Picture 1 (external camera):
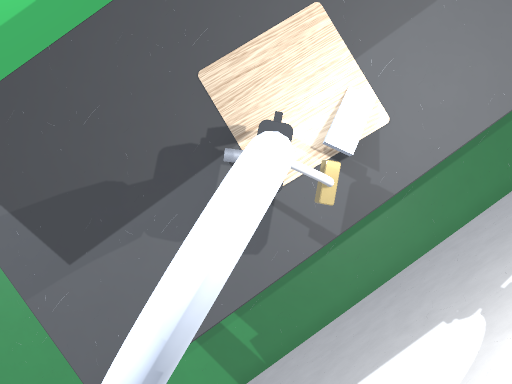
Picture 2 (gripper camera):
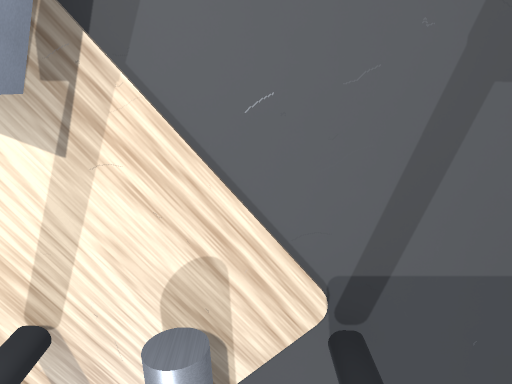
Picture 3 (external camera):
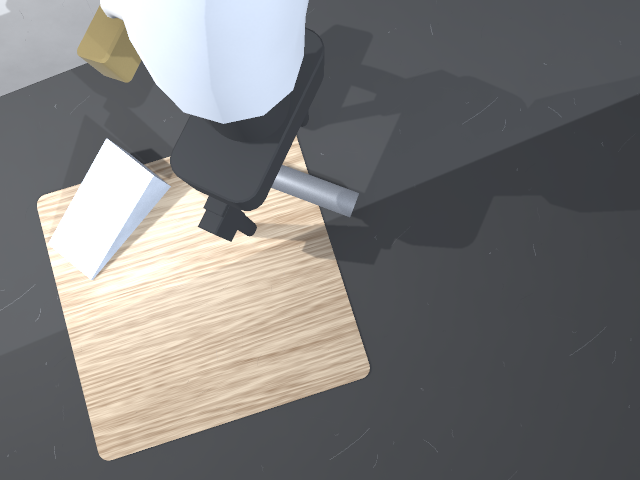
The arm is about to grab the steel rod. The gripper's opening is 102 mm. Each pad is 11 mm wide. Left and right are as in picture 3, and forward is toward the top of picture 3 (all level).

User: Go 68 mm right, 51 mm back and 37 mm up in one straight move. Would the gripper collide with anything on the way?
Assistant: No.
